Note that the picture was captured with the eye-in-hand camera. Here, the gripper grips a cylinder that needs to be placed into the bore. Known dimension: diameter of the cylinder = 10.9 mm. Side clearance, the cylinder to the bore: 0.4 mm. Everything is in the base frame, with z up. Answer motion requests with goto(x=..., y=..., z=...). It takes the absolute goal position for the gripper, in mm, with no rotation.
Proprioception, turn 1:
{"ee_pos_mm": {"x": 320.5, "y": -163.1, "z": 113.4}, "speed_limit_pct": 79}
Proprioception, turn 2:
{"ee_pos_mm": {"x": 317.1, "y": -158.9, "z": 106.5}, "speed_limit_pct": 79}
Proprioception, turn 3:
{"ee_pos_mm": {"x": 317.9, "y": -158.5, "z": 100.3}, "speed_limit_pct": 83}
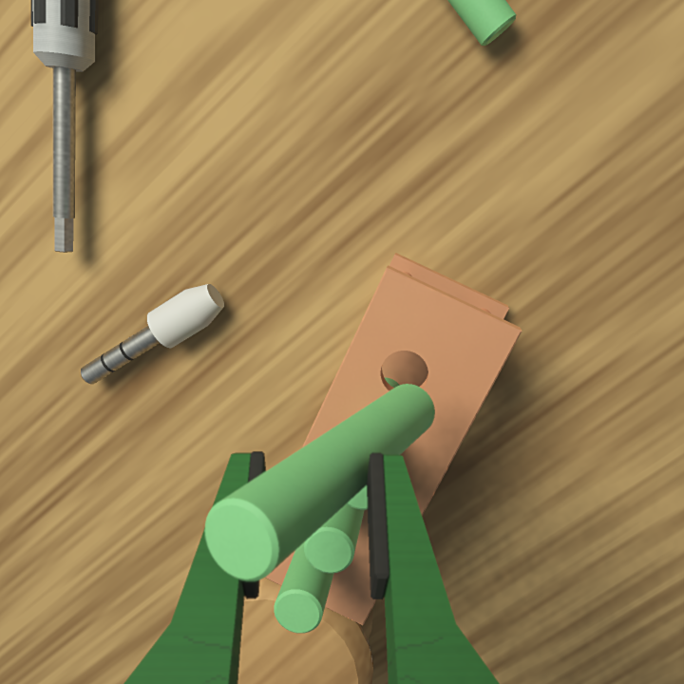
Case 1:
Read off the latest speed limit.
83%
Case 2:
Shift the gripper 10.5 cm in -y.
goto(x=317.9, y=-263.5, z=100.3)
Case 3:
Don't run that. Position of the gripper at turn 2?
{"x": 317.1, "y": -158.9, "z": 106.5}
